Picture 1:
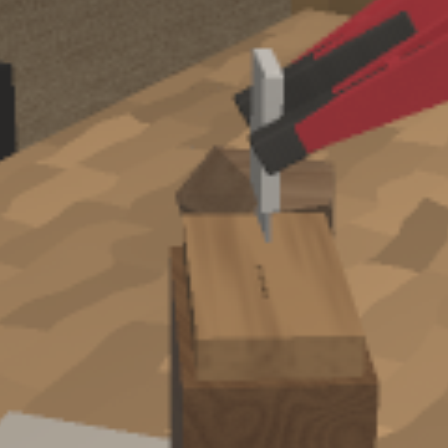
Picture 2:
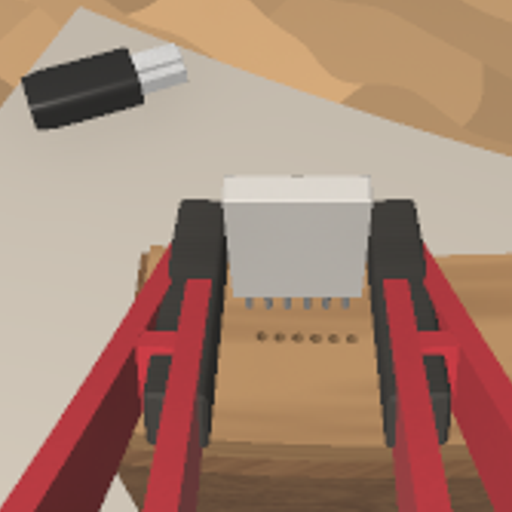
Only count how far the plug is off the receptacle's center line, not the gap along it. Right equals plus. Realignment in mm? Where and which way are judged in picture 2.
1 mm
